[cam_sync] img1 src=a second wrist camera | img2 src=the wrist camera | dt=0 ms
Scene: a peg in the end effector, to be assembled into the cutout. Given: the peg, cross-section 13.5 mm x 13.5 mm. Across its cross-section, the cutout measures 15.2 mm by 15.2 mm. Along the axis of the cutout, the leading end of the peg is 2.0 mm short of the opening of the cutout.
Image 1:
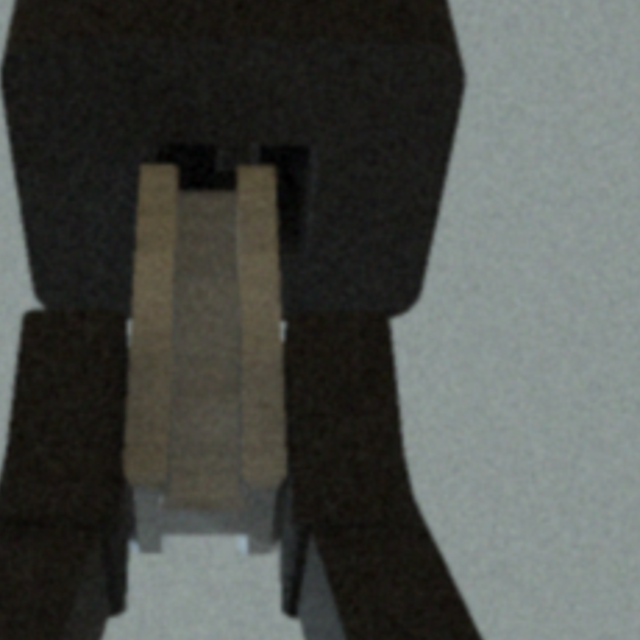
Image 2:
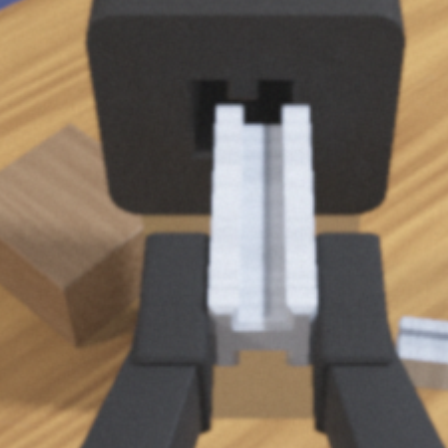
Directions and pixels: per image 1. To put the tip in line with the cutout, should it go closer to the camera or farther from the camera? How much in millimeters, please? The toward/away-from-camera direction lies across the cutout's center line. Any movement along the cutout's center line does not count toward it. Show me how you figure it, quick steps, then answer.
Image 1: tip at [207, 206], cutout at [235, 201]
Image 2: tip at [262, 135], cutout at [243, 120]
Let g be the gap along the axis, d the offset away from image 1's camera, and s the offset to the right in image 1
s ≈ -3.0 mm
In image 1 it looks 0.5 mm out along the axis: 0.71 g + 0.7 d + 0.01 s = 0.5
In image 2 it looks 2.3 mm out along the axis: 0.69 g - 0.72 d + 0.03 s = 2.3
Solving: g = 2.1 mm, d = -1.3 mm
Final answer: farther, 1.3 mm
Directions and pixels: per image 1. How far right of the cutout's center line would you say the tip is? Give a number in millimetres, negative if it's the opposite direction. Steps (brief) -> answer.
Tip at [207, 206], cutout at [235, 201]
Gap along the axis ≈ 2.0 mm
Pushed straight in, it lands at [207, 192]
Its miss has a component of 28.1 px left
Scale that way ≈ 9.32 px/mm
Offset = 28.1 / 9.32 = 3.0 mm
Final answer: -3.0
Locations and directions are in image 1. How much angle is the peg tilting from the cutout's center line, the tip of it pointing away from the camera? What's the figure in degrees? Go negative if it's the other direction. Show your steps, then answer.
Tip at [207, 206]
30 mm back along its center line: [205, 447]
If it were straight, that would be at [205, 447]
The difference has a component of 0.0 px closer to the camera
At about 6.0 px/mm, that's 0.0 / 6.0 = 0.0 mm
Its back end leans asin(0.0 / 30) = 0° that way
Final answer: 0
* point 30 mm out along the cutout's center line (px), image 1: [238, 436]
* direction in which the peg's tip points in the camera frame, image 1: [0.01, -0.81, 0.59]
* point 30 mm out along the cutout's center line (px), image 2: [240, 274]
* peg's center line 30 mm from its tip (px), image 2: [262, 292]
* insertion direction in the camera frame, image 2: [0.00, -0.73, 0.68]
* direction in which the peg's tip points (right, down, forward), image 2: [0.00, -0.73, 0.68]
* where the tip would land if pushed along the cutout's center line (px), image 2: [262, 126]
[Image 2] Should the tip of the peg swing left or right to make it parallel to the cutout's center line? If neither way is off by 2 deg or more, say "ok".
ok
